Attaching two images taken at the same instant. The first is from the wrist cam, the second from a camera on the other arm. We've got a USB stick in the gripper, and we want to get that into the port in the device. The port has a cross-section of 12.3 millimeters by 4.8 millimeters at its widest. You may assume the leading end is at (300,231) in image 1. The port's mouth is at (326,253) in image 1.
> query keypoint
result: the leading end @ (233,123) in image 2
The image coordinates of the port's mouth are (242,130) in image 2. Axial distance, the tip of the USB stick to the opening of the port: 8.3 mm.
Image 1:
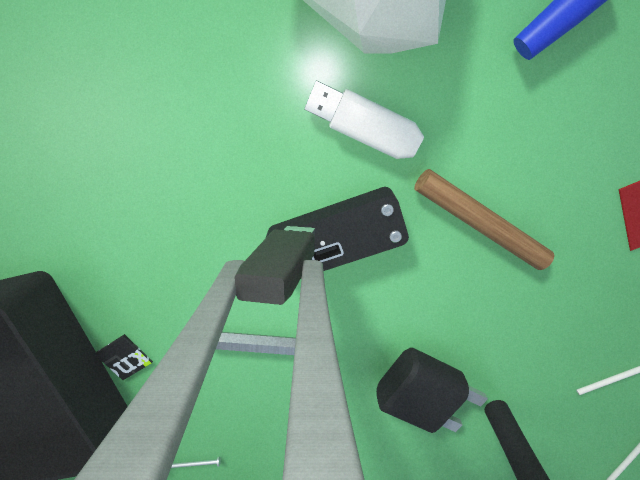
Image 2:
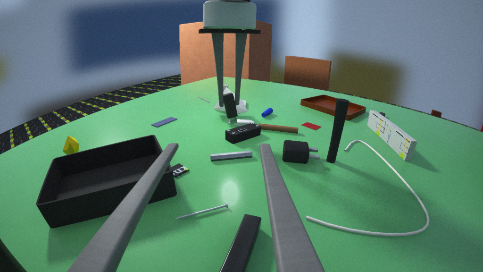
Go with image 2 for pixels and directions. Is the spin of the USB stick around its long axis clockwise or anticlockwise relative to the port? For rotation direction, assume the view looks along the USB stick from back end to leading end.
clockwise

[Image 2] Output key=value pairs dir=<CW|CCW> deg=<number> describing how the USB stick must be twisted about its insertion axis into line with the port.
dir=CCW deg=20.1

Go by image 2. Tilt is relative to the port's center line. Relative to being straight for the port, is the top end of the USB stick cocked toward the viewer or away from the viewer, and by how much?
Toward the viewer, 2.0°

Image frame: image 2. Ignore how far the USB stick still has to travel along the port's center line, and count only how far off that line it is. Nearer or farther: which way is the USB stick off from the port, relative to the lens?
Farther

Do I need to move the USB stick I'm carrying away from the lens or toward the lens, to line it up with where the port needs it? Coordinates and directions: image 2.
I need to move it toward the lens.

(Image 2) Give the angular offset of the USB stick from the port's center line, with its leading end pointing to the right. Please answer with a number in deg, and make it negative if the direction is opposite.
11.2
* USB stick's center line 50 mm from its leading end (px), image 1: (260,288)
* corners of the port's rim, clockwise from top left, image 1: (311,252), (338,244), (341,253), (315,262)
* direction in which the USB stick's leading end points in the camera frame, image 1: [0.20, -0.37, 0.91]
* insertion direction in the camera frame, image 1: [0.00, -0.40, 0.92]
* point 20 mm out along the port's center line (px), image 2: (242,118)
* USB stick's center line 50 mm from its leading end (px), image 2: (227,94)
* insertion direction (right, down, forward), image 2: [-0.02, 0.91, 0.42]
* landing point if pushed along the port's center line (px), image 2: (233,127)
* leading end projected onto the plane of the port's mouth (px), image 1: (301,224)
